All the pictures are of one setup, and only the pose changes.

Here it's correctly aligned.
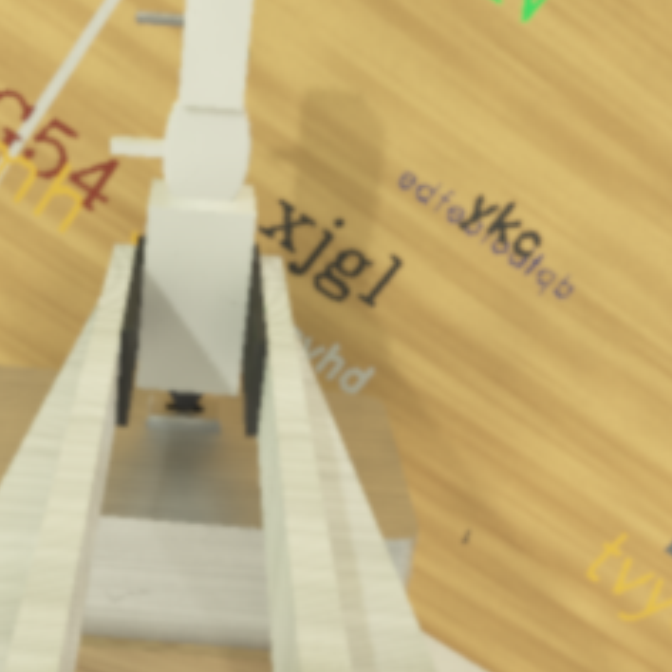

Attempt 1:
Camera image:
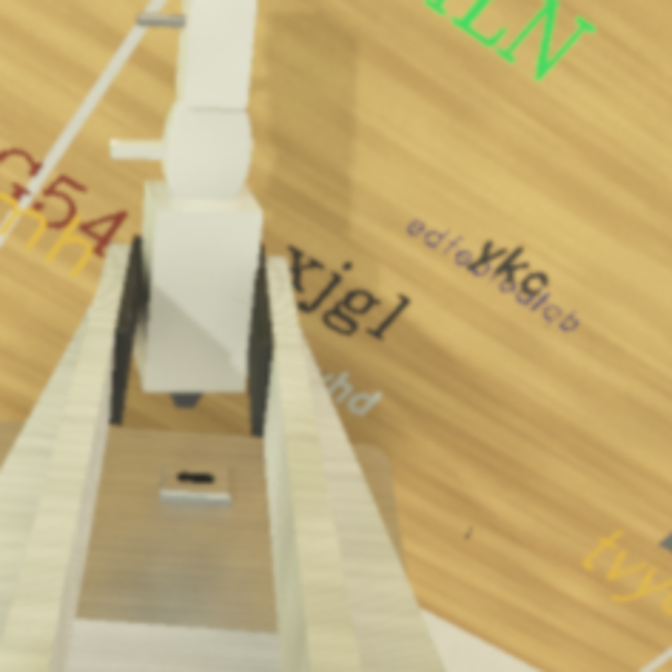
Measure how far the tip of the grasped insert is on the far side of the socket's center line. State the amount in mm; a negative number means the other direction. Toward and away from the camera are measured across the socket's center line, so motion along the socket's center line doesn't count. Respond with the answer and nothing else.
-0.8
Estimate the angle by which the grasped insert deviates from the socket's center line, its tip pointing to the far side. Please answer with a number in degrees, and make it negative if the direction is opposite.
-11

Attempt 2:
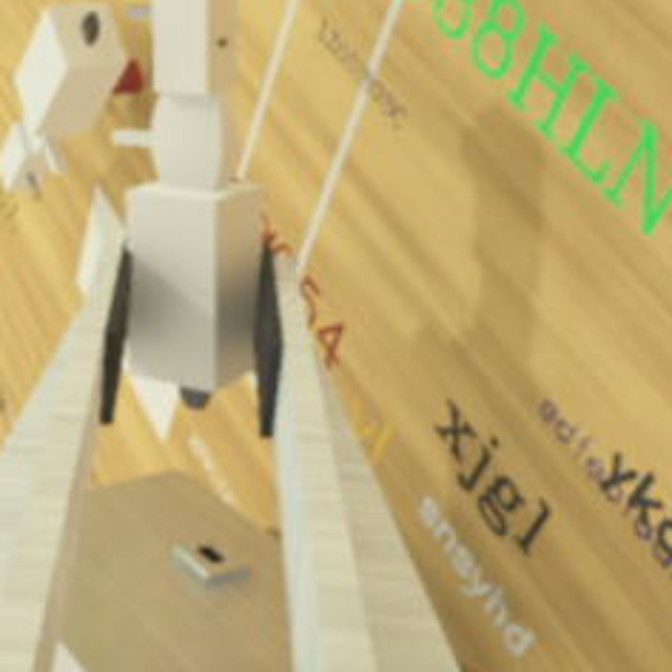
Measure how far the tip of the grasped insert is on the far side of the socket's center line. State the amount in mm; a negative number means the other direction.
-2.1
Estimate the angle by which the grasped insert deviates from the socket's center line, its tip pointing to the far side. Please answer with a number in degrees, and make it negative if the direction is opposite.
-1

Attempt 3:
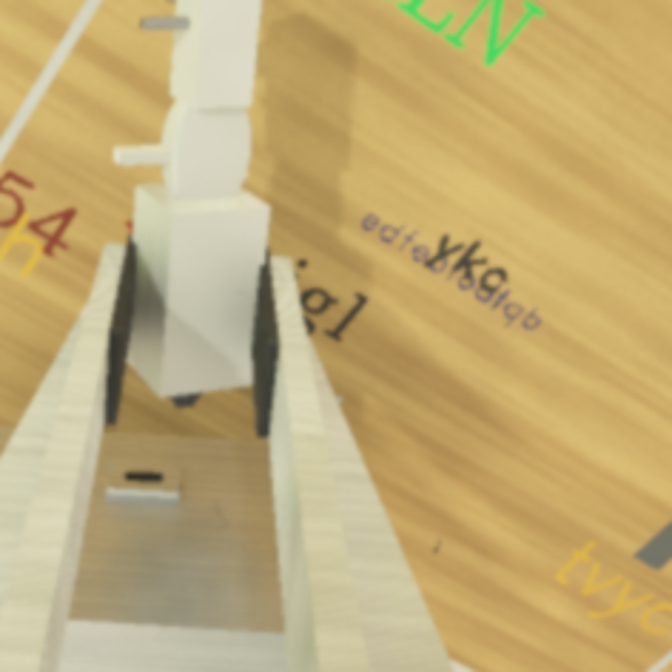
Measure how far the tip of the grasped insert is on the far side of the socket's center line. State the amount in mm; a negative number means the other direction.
3.1
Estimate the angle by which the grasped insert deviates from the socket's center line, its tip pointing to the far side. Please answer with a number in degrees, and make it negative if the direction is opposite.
-8

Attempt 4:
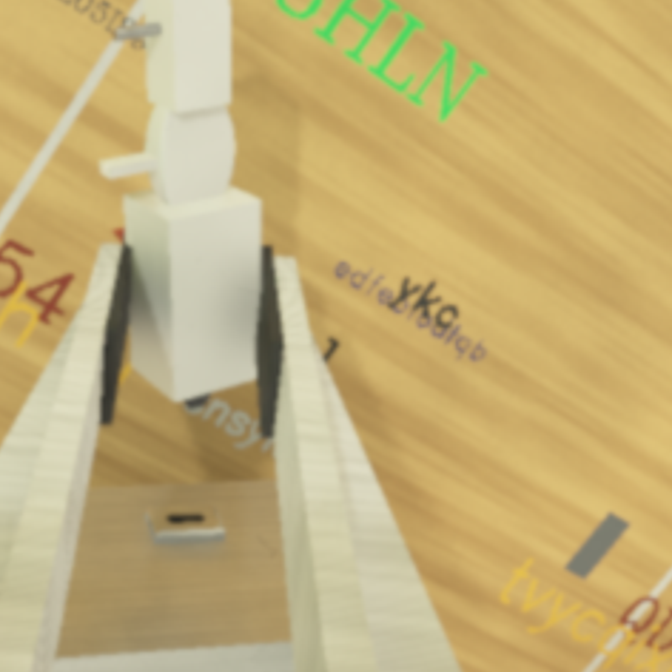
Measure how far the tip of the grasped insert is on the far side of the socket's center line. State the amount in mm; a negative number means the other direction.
-0.1
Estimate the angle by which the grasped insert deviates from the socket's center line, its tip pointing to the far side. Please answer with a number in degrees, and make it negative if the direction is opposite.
2

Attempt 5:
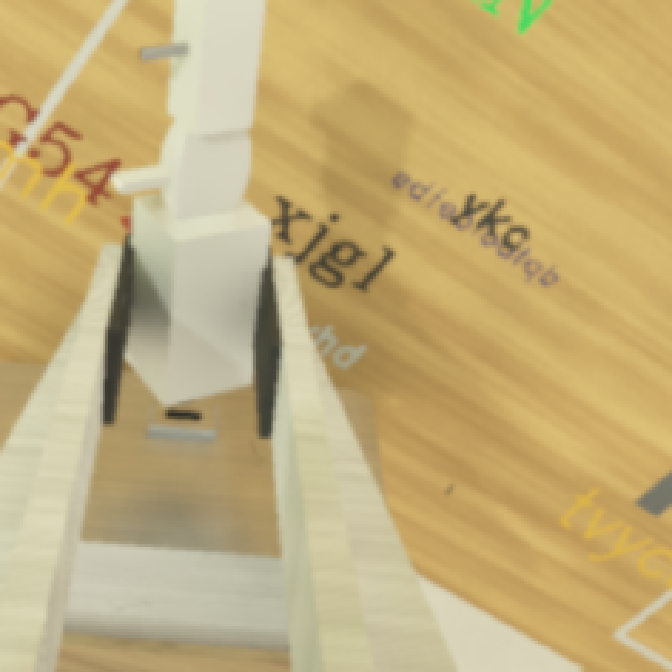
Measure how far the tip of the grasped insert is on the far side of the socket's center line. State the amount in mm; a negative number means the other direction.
-6.1
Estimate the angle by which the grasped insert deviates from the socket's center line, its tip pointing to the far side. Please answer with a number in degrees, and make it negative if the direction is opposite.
0
